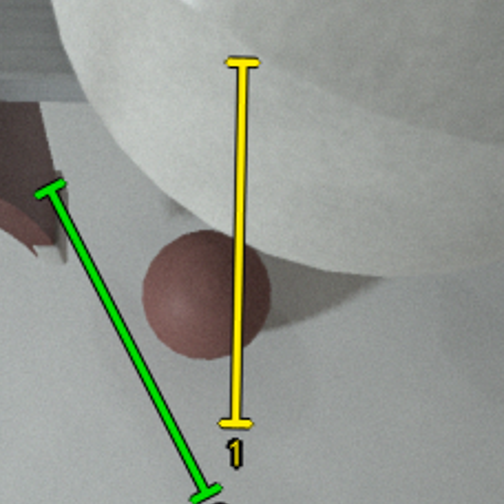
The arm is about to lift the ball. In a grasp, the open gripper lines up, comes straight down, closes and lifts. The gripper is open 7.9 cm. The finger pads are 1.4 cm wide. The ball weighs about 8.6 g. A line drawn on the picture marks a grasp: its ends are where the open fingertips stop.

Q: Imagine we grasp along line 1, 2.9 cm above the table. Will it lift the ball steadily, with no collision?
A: No.
